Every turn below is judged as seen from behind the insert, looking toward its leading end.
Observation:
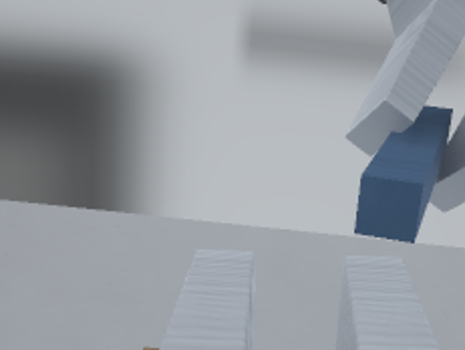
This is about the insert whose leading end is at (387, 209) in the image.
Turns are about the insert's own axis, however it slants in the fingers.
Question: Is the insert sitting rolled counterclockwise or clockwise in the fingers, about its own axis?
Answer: Clockwise
